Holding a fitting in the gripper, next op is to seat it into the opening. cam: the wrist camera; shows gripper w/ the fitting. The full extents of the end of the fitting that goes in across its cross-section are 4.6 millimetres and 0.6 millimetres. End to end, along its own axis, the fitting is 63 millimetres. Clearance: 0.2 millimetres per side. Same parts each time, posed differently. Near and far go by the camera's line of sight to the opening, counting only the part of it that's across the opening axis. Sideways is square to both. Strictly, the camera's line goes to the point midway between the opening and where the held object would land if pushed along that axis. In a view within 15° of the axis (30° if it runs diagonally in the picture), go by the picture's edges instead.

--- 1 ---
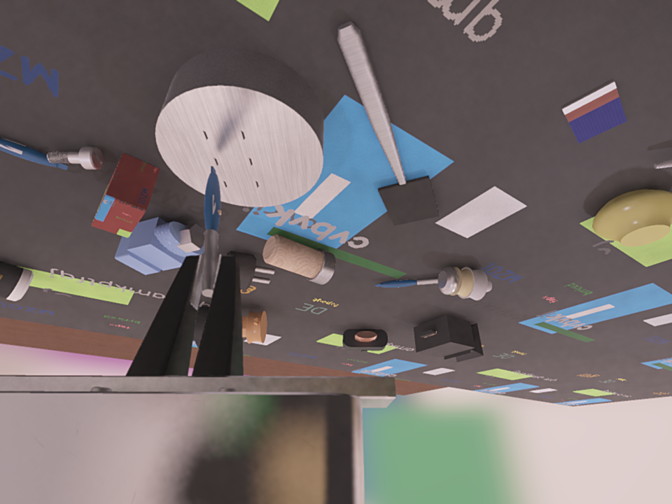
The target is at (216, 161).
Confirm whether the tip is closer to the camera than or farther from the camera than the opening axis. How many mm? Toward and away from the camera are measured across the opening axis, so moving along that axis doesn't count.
1.2 mm closer
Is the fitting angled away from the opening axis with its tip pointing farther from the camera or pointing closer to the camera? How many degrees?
6.5° farther
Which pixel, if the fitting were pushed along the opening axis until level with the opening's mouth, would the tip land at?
(215, 159)

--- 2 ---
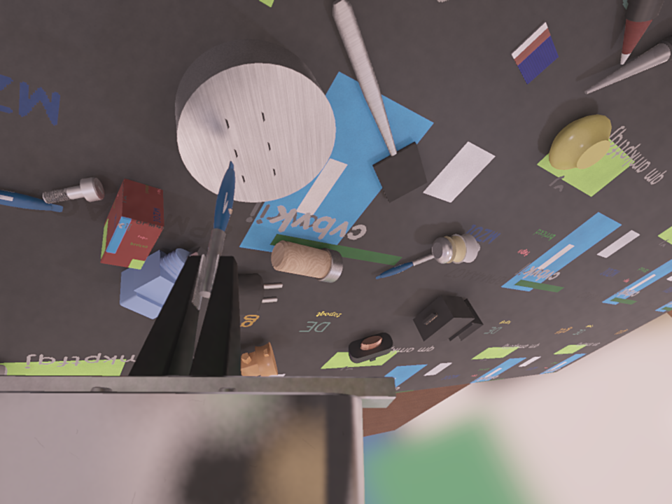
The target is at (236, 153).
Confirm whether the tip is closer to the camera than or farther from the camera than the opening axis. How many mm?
2.9 mm closer
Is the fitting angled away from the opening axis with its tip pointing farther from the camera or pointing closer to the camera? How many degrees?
9.0° closer
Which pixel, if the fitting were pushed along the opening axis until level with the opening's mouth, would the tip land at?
(229, 149)

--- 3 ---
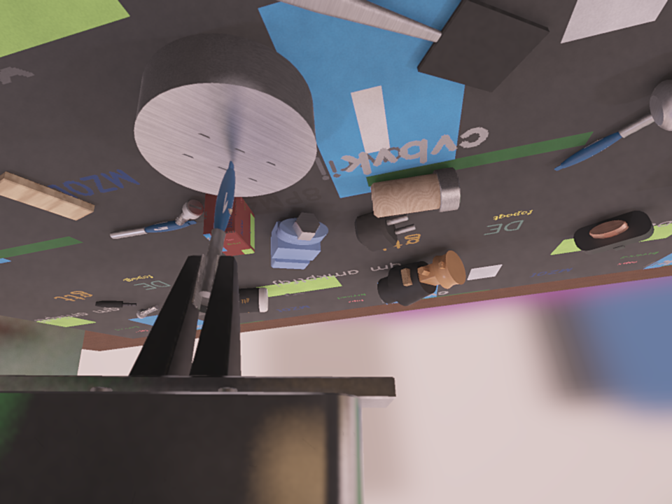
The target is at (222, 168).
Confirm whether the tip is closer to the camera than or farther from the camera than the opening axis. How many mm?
5.2 mm closer
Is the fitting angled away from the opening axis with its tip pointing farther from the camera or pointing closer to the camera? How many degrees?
6.4° farther
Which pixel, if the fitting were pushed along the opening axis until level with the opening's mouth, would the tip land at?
(232, 162)

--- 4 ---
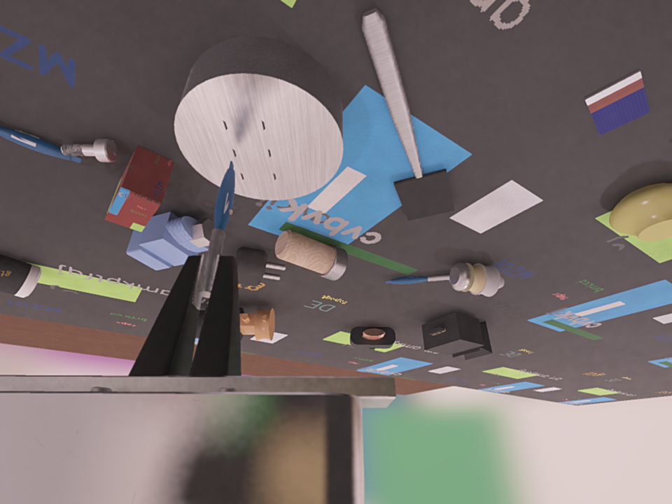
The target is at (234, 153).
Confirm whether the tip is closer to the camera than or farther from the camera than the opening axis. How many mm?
0.0 mm
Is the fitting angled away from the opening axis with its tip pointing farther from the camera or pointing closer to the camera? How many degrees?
0.0°
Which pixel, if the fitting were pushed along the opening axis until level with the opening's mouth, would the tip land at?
(234, 153)

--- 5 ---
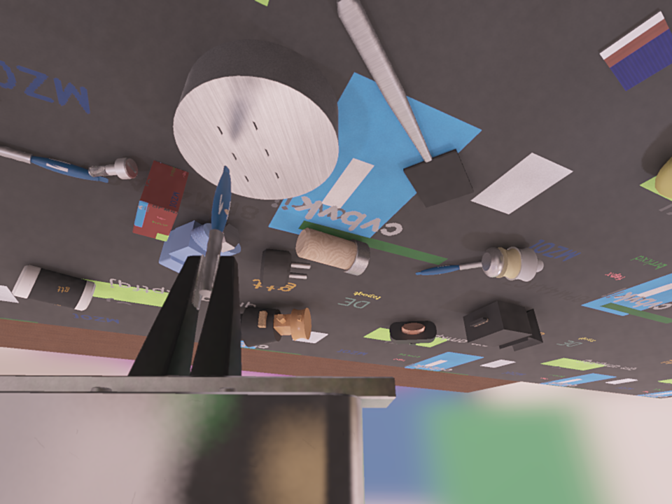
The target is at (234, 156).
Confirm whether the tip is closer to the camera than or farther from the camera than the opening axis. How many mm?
1.3 mm closer
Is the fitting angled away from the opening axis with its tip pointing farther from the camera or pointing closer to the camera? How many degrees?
4.0° farther
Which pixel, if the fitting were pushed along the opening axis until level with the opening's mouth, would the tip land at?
(230, 153)

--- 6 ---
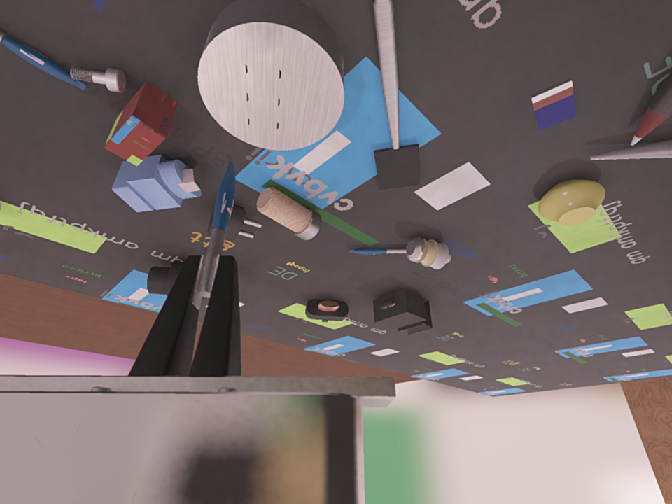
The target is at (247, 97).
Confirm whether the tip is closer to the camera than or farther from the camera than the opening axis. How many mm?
0.8 mm closer
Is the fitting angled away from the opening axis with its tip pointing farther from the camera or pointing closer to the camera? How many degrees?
0.0°
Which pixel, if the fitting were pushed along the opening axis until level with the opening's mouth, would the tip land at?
(246, 95)

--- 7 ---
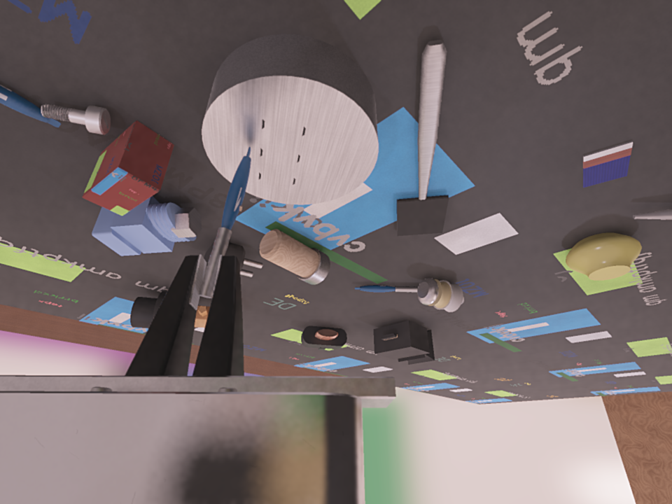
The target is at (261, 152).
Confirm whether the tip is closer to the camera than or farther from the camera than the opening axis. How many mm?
1.4 mm closer
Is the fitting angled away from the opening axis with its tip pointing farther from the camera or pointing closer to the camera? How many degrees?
13.9° closer
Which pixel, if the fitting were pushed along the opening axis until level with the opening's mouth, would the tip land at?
(250, 147)

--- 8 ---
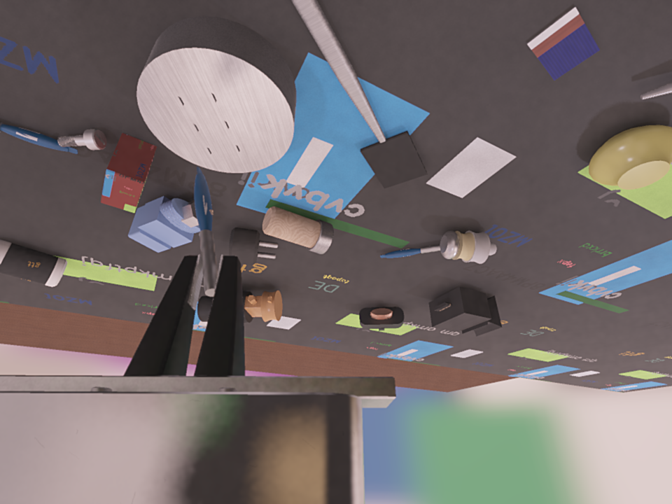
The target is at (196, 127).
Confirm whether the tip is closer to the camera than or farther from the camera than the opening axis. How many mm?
7.7 mm closer
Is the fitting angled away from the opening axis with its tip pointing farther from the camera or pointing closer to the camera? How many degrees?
9.4° farther
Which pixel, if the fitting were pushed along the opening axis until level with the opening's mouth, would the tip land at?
(211, 121)
